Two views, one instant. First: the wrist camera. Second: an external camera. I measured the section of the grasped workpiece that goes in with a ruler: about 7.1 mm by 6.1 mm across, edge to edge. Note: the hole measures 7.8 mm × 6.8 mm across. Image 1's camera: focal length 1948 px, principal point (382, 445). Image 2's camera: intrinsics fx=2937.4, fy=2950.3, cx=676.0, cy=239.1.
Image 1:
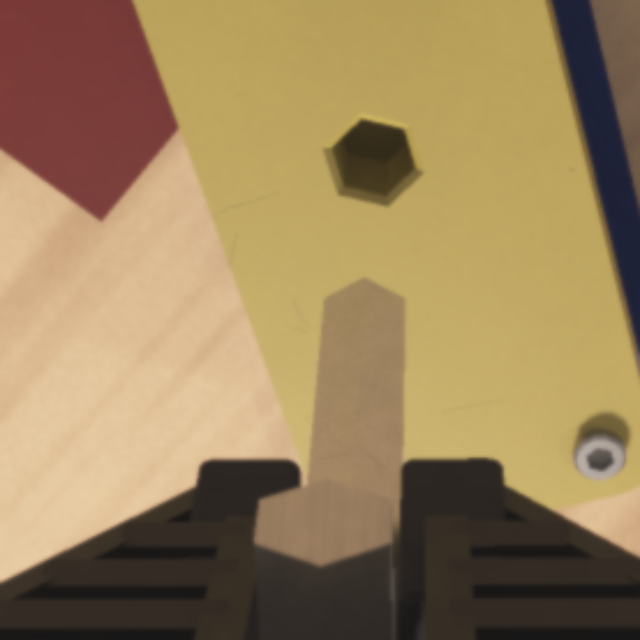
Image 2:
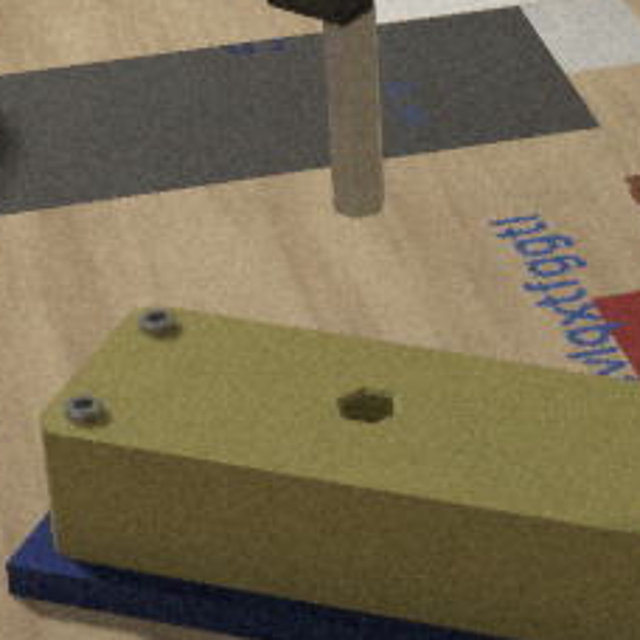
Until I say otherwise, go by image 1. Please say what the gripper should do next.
Roll the grasped workpiece 15.1° counterclockwise, as seen from its rear end. Then push it straight in.
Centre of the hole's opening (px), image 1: (373, 160)
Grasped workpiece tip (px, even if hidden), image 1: (365, 315)
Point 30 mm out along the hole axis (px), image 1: (365, 318)
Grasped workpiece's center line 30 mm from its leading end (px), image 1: (353, 537)
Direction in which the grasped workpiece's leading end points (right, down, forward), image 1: [0.02, -0.52, 0.85]
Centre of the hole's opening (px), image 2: (369, 404)
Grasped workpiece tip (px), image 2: (359, 207)
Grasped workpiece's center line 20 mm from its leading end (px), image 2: (352, 66)
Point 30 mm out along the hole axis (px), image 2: (358, 206)
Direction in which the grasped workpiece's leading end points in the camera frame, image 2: [-0.01, 0.87, 0.49]
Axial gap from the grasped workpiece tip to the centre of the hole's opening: 29.8 mm
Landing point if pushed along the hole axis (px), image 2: (369, 404)
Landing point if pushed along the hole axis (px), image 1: (373, 160)
